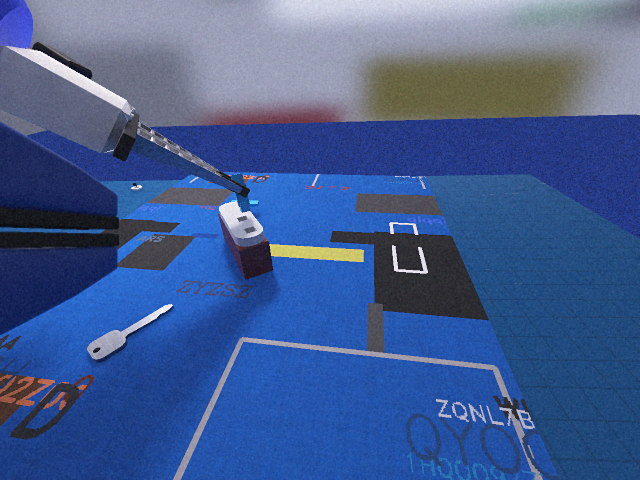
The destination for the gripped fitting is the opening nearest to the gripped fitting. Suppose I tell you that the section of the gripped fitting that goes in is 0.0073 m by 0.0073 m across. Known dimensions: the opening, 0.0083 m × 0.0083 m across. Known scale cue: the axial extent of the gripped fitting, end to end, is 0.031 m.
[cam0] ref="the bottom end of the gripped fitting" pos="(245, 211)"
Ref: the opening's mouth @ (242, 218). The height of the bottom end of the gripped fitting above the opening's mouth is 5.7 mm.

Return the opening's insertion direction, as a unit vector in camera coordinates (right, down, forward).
[0.03, 0.84, 0.53]
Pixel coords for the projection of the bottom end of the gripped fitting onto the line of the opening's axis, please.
(241, 212)
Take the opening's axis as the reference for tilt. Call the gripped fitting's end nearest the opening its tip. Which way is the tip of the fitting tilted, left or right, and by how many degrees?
Right, 3.7 degrees
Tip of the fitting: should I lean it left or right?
Left.
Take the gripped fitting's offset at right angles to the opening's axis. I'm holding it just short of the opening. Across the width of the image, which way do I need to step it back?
To the left.
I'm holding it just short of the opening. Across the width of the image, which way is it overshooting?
To the right.
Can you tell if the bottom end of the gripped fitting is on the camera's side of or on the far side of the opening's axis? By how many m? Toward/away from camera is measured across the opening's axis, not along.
Far side, 0.0009 m
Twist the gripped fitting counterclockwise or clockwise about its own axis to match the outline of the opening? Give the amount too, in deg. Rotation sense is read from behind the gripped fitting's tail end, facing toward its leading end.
Unclear from this view: probably between 12.0 degrees clockwise and 41.0 degrees counterclockwise. I'd look again from closer, or from another side.
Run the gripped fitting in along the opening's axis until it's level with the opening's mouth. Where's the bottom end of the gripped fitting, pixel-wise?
(246, 217)
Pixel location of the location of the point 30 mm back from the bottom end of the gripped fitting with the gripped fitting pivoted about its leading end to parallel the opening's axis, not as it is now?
(239, 177)
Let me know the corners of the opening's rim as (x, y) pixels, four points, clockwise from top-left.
(236, 217), (246, 215), (248, 219), (239, 221)
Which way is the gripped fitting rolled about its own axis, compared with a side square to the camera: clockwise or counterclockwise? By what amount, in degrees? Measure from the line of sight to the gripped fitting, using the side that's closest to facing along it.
Can't tell exactly from this view: somewhere between 29.0 degrees clockwise and 24.0 degrees counterclockwise. A closer look or another angle would help.
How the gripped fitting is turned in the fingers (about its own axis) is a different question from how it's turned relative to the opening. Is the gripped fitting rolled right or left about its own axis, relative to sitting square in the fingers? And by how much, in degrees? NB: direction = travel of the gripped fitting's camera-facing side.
Can't tell exactly from this view: somewhere between 42.0 degrees left and 11.0 degrees right. I'd look again from closer, or from another side.
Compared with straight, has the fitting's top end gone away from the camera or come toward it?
Away
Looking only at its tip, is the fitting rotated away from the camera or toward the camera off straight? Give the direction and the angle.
Toward the camera, 17.1°
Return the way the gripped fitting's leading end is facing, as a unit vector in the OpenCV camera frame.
[0.18, 0.94, 0.29]
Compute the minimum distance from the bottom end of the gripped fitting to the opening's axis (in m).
0.0037 m
